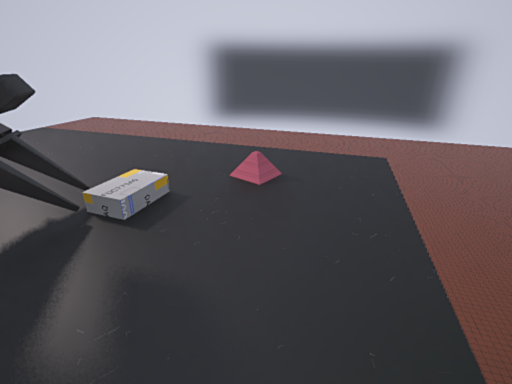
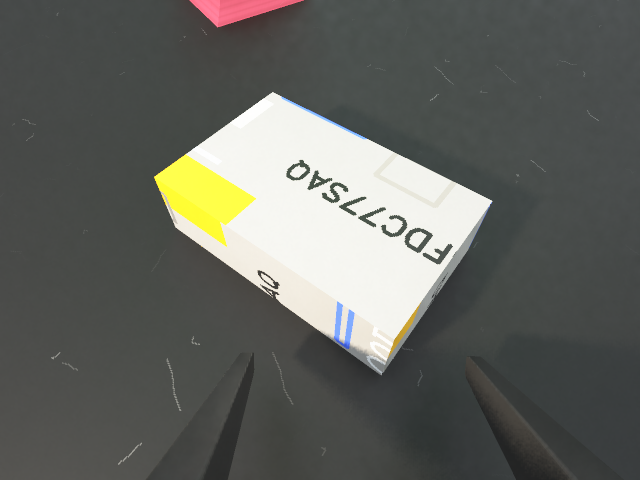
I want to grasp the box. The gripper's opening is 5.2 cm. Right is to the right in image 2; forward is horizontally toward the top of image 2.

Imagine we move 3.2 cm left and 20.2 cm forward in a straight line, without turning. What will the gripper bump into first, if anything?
The box
